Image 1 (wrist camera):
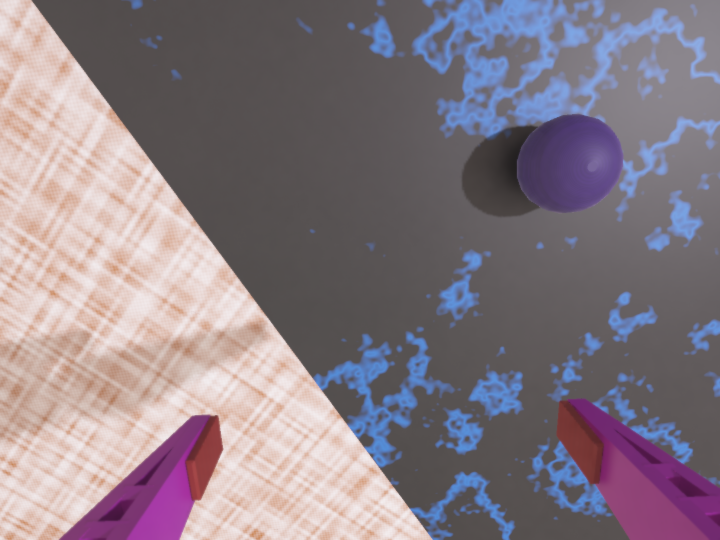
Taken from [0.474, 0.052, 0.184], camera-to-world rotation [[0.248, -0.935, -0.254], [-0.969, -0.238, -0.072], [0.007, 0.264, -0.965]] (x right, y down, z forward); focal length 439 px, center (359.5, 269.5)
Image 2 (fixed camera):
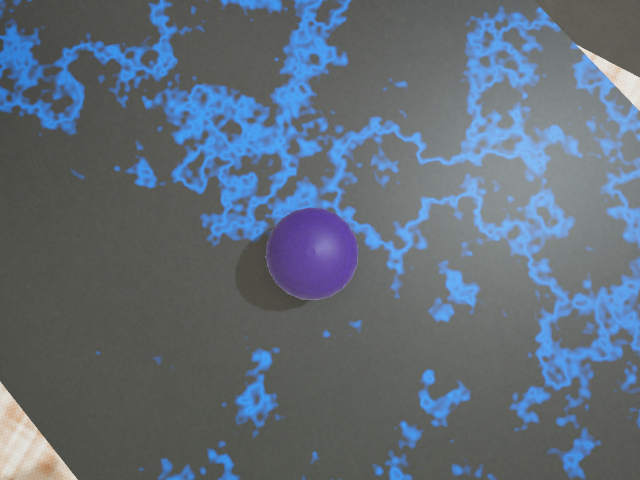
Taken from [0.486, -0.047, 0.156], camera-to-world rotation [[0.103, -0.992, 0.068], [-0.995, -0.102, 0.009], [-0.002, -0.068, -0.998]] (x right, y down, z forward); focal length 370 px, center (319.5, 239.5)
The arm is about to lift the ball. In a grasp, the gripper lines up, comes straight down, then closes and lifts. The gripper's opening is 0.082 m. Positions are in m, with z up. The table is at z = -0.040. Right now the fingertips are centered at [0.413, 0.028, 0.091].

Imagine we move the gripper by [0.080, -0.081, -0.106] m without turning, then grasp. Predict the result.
It's held firmly, and lifts cleanly.

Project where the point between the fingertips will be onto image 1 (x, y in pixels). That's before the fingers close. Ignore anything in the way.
[594, 167]

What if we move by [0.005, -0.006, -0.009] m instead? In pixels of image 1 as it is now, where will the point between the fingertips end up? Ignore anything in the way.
[414, 393]

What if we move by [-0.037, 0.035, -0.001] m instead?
[223, 513]

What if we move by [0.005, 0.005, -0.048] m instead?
[368, 324]

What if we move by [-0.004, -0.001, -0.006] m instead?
[385, 422]

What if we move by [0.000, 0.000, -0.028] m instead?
[382, 370]

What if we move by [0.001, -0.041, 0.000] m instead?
[548, 457]

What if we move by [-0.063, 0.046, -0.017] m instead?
[188, 534]

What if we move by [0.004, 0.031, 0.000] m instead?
[267, 383]
